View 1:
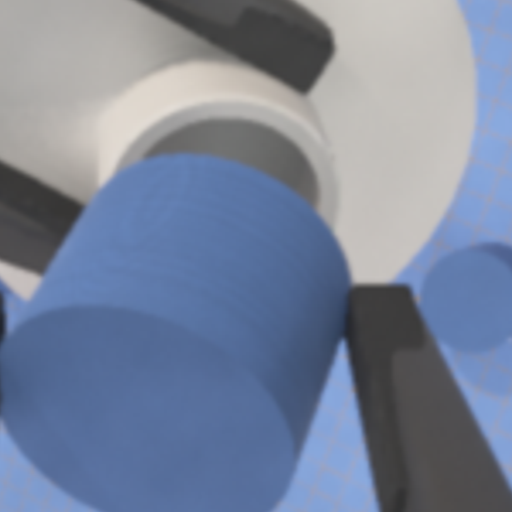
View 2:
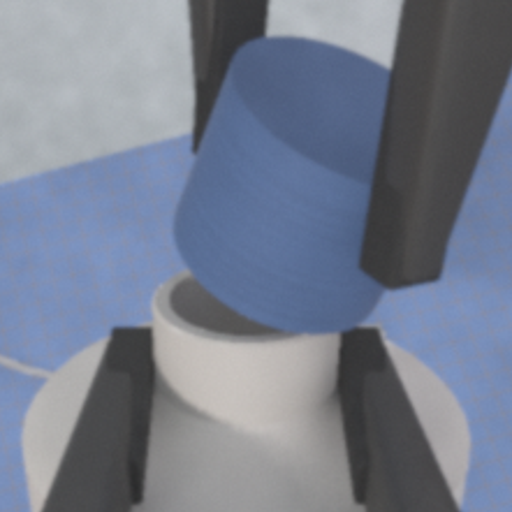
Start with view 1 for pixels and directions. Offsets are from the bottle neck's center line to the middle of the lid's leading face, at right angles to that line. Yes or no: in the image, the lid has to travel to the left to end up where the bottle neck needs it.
No
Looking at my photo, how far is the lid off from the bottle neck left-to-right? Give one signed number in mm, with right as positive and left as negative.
-2.4 mm
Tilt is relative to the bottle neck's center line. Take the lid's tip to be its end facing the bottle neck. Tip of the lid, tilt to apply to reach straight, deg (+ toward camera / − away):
-6°
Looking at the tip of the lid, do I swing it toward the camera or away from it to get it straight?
Away
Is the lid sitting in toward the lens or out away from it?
out
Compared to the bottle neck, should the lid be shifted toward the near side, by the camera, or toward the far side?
Toward the near side, 4.8 mm.
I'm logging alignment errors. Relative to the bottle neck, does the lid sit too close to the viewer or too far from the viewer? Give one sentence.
It sits too far from the viewer.
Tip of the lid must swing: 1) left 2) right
1
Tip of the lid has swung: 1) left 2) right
2
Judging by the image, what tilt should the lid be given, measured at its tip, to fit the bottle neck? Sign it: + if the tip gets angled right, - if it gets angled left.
-24°
